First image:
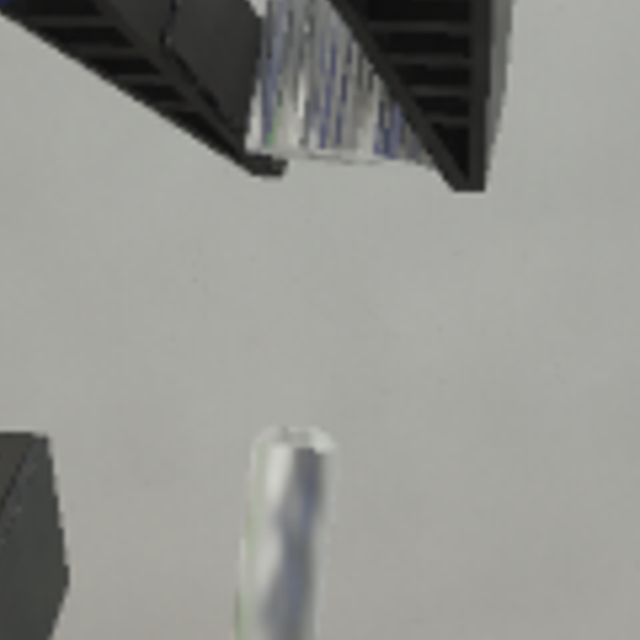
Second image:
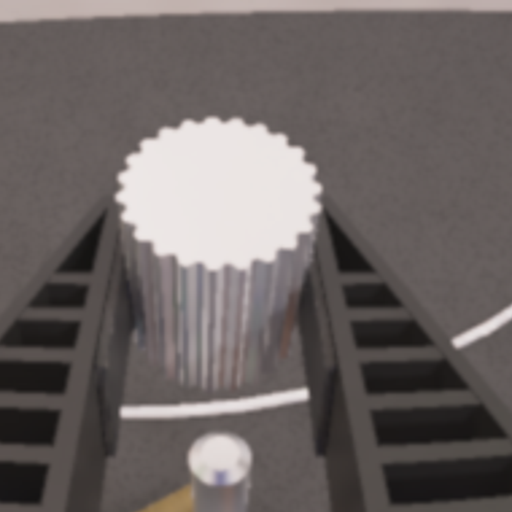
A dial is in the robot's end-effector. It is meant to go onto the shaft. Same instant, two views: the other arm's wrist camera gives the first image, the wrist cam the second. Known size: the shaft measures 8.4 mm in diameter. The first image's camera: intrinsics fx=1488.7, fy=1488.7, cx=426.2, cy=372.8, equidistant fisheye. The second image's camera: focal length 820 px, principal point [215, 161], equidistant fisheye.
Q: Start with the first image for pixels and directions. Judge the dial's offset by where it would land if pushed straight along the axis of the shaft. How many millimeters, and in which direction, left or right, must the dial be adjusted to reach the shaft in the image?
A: 0.6 mm, left
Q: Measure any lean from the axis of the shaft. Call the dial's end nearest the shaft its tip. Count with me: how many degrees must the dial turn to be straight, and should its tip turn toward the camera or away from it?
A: 4 degrees, toward the camera.
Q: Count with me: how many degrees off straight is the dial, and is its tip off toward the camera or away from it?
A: 4 degrees, away from the camera.
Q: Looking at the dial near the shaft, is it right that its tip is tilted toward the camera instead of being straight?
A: No
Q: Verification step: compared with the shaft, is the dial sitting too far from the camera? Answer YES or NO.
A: YES
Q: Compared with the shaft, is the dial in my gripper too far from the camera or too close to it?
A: It's too far from the camera.
